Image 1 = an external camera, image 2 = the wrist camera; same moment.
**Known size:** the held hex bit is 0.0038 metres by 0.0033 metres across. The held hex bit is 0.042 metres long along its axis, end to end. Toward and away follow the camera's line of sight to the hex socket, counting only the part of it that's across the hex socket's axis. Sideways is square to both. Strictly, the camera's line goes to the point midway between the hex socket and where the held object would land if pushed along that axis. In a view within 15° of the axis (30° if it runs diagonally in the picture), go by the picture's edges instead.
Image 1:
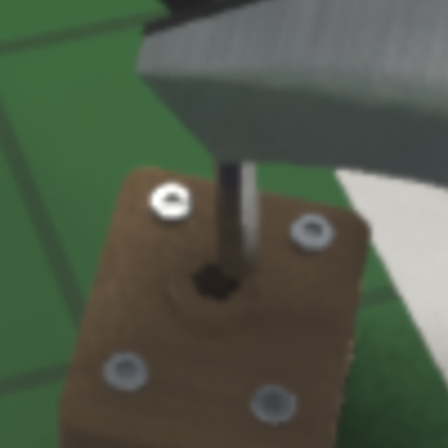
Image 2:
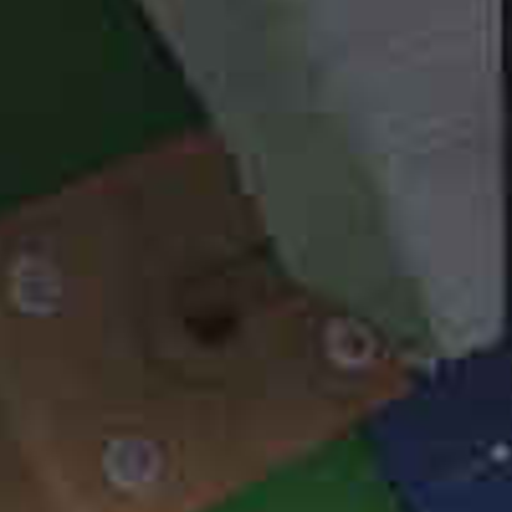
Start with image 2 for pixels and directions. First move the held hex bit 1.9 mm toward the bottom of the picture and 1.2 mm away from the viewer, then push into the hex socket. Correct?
No. Swing the held hex bit's back end 5 degrees toward the top of the picture, pivoting on its tip. Then make that move, and slide it straight in.
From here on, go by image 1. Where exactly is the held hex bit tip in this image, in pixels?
(238, 265)
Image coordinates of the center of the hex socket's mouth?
(215, 280)
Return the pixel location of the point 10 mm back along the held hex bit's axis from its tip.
(235, 197)
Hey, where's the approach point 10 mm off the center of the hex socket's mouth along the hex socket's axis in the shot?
(222, 216)
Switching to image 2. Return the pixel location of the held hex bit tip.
(195, 297)
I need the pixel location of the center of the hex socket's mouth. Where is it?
(214, 317)
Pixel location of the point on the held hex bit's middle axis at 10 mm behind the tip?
(269, 270)
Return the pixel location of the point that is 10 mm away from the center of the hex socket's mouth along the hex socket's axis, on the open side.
(284, 279)
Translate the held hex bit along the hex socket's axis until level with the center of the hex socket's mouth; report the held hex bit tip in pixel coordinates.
(187, 301)
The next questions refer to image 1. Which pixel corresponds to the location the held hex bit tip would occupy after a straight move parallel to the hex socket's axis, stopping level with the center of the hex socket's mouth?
(237, 273)
